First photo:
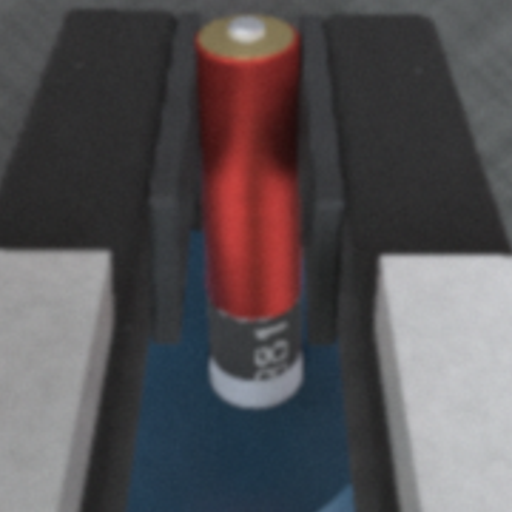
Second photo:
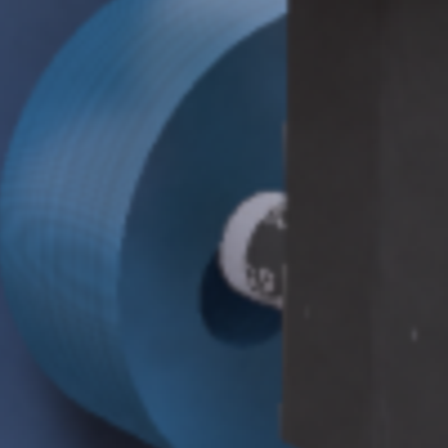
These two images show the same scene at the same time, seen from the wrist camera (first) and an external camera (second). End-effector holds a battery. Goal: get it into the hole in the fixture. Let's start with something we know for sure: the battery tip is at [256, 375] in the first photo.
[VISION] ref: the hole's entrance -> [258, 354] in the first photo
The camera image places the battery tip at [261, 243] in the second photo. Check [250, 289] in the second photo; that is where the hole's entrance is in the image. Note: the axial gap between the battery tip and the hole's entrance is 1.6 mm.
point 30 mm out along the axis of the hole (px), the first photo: [263, 142]
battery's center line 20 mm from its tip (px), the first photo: [252, 233]
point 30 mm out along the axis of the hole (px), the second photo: [437, 370]
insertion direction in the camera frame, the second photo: [-0.60, -0.29, 0.74]
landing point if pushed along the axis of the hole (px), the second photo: [252, 240]
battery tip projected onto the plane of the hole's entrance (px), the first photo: [256, 385]
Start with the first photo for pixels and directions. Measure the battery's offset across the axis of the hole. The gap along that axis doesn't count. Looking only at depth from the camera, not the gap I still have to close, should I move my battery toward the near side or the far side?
Toward the far side.
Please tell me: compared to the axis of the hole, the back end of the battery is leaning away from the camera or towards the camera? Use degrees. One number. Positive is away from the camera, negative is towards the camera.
0
